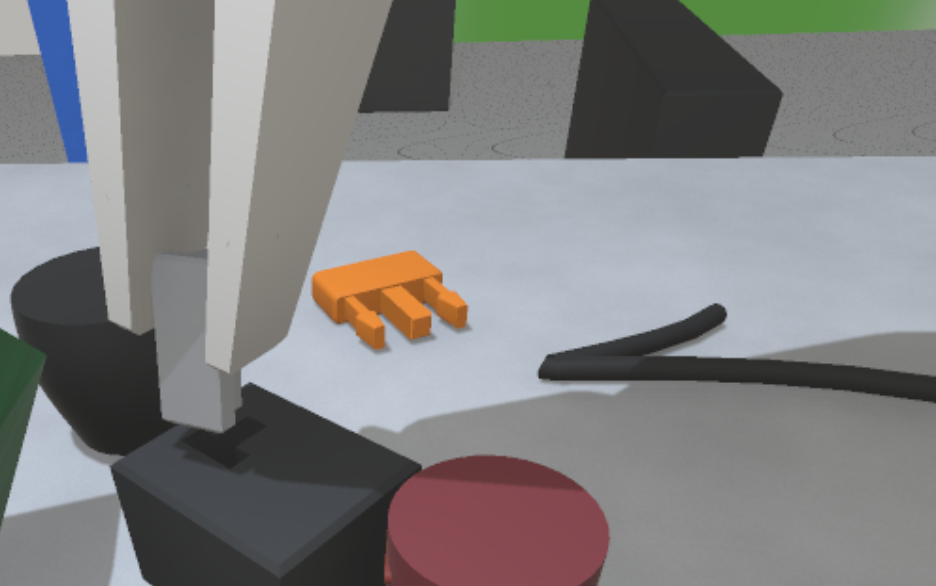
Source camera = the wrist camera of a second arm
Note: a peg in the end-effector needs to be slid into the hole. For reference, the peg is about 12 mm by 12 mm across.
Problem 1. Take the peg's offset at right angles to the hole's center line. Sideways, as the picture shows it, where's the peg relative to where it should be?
Too far left
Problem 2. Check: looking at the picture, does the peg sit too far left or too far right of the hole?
Too far left
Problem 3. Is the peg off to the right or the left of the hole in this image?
The left
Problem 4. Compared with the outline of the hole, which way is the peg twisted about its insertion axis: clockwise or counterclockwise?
It's twisted counterclockwise.
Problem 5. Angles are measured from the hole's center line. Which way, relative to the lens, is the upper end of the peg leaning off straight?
Away from the lens
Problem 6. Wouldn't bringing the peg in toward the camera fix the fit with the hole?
No
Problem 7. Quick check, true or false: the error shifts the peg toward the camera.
True
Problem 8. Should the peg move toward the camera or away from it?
away
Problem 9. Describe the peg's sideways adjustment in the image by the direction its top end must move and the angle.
Left, 6°
